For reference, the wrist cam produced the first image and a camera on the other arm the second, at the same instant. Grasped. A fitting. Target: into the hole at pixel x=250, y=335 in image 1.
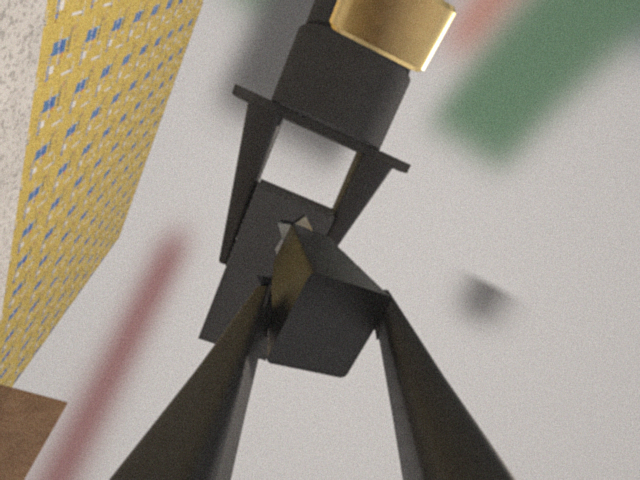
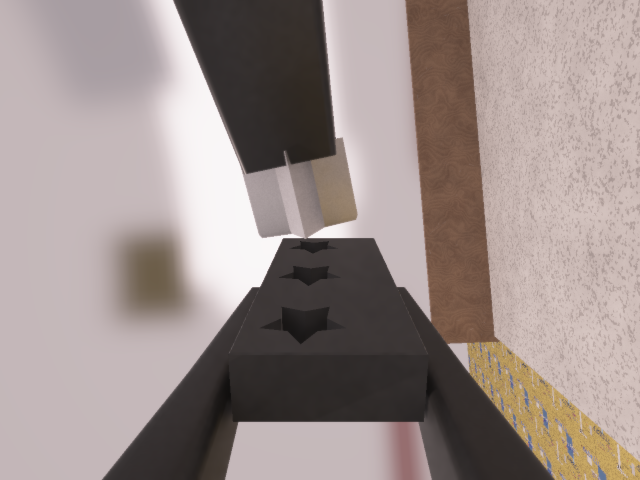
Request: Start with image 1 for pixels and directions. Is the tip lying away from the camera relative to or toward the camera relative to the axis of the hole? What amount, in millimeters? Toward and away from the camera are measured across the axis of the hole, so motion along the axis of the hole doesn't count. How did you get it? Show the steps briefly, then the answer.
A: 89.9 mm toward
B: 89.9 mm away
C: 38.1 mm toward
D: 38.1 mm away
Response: Image 1: tip at (295, 236), hole at (250, 335)
Image 2: tip at (309, 225), hole at (313, 246)
Let g be the gap along the axis, d the offset away from image 1's camera, and s the offset to the right in image 1
s ≈ 13.7 mm
In image 1 it looks -54.1 mm out along the axis: 0.6 g + 0.8 d - 0.03 s = -54.1
In image 2 it looks 5.2 mm out along the axis: 0.96 g + 0.26 d - 0.04 s = 5.2
Solving: g = 30.3 mm, d = -89.9 mm
Final answer: A

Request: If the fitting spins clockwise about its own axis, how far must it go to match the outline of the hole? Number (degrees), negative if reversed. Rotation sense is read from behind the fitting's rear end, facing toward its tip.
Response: -2
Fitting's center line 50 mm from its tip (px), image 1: (313, 286)
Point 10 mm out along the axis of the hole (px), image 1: (247, 344)
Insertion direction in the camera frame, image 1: [-0.03, -0.38, 0.92]
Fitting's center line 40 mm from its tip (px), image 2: (270, 51)
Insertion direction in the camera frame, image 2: [0.00, 0.97, 0.25]
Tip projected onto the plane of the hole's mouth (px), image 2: (311, 337)
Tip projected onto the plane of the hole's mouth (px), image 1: (298, 217)
